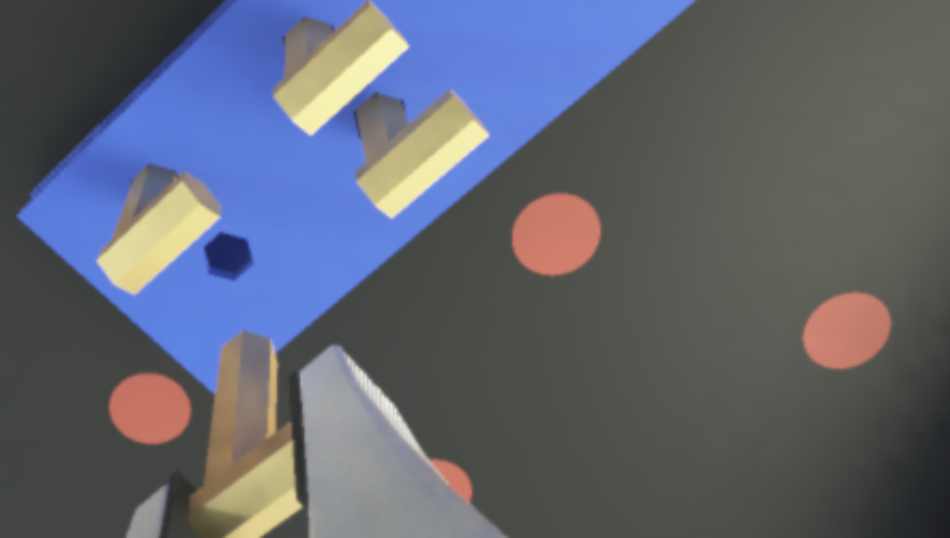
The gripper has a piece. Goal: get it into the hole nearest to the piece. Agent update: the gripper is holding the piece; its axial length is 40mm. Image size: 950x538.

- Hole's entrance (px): (227, 256)
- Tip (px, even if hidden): (249, 353)
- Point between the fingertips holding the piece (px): (263, 456)
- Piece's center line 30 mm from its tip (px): (239, 477)
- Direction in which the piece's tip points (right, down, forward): [0.03, -0.42, 0.91]
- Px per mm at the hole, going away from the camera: 5.7
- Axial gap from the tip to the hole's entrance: 30 mm
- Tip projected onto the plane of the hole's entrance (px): (254, 268)
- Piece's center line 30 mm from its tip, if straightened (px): (241, 475)
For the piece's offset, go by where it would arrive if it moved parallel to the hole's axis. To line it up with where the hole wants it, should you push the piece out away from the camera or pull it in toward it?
Pull in
